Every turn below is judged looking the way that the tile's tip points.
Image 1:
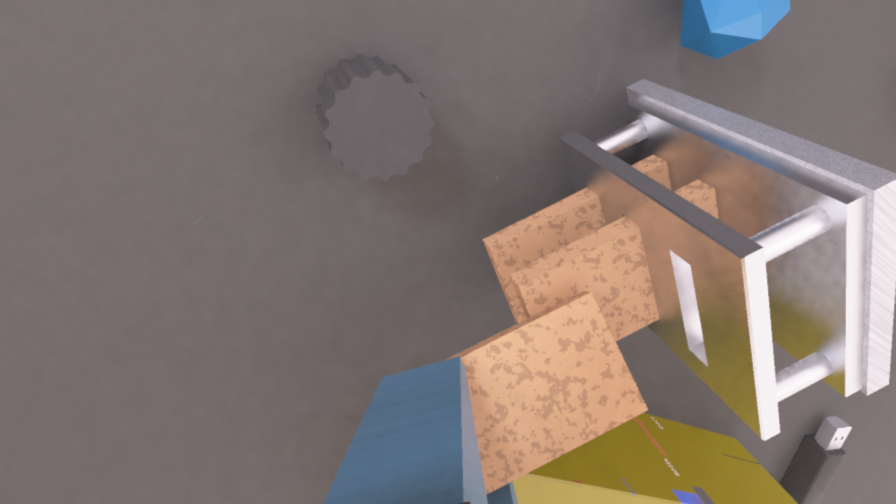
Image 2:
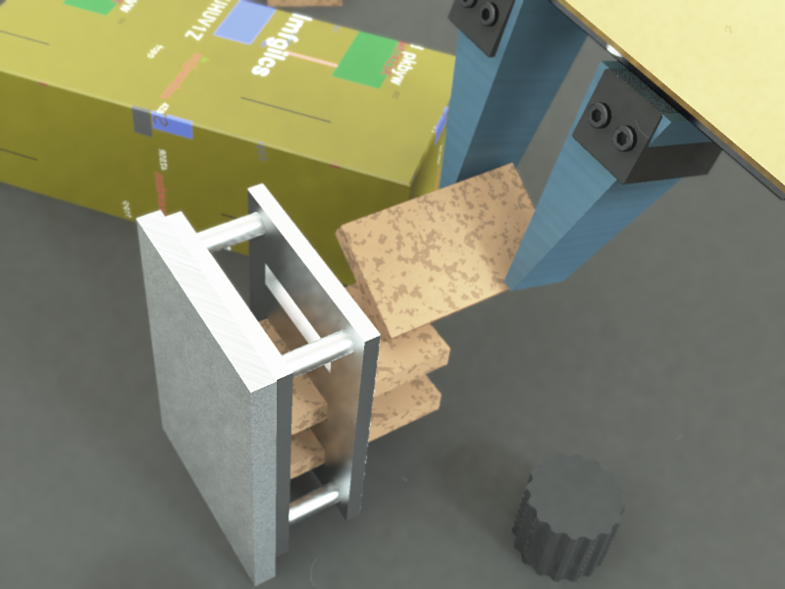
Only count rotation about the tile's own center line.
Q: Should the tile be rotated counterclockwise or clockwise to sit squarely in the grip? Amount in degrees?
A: clockwise, 31°
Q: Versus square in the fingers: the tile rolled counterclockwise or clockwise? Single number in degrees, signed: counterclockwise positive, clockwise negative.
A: 31
